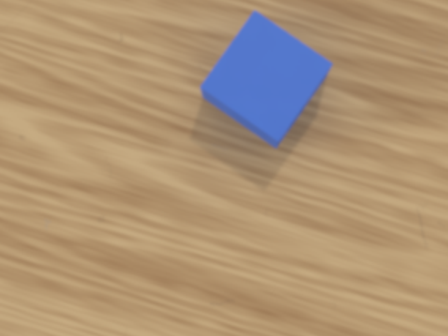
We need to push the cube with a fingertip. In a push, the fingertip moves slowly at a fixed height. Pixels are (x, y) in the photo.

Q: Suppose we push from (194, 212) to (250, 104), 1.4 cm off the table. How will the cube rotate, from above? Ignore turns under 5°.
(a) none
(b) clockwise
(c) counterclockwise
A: a
